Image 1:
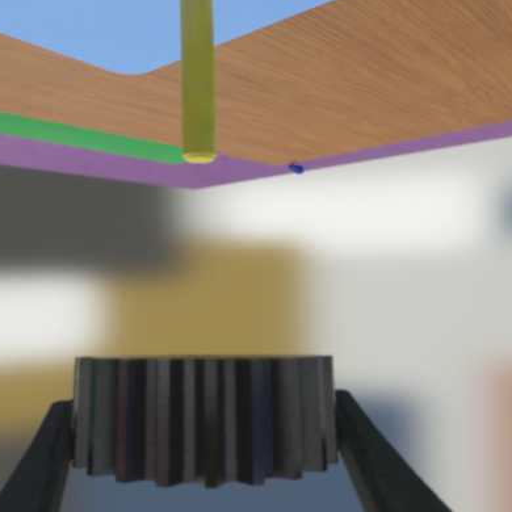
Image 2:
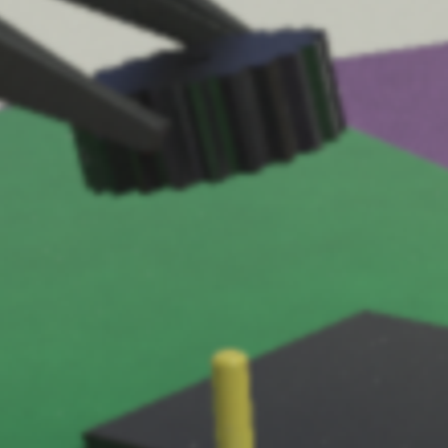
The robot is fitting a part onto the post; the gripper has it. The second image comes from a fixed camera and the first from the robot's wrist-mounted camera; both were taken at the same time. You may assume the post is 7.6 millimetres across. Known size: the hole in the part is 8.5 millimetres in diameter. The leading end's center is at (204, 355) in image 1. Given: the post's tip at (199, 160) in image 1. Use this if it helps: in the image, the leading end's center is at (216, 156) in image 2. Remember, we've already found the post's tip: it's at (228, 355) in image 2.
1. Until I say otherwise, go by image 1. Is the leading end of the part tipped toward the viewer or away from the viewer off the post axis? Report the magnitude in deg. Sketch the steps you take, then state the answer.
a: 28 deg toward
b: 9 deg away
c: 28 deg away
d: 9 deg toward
If it were straight, the part would be seen about 100° from end-on
It's seen about 91° from end-on
Its back end leans 100 - 91 = 9° toward the viewer, so its leading end points away from the viewer
So: b

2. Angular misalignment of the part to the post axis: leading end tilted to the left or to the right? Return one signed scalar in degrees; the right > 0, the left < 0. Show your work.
Leading end at (204, 355)
20 mm back along its center line: (205, 452)
If it were straight, that would be at (206, 447)
The difference has a component of 1.6 px to the left
At about 4.63 px/mm, that's 1.6 / 4.63 = 0.3 mm
Its back end leans asin(0.3 / 20) = 1° that way, so its leading end points to the right
So: 1
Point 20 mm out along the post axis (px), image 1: (201, 250)
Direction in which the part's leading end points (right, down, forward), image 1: [-0.01, -0.98, 0.19]
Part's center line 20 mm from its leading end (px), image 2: (194, 61)
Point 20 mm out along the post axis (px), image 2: (221, 264)
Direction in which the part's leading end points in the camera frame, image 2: [0.21, 0.92, 0.32]
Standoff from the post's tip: 43.3 mm
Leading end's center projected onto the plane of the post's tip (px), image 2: (231, 355)
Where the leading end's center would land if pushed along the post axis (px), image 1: (200, 160)

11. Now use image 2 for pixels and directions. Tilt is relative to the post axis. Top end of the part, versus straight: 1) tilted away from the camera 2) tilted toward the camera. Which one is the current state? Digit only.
1

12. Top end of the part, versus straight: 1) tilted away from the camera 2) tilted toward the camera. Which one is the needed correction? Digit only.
2
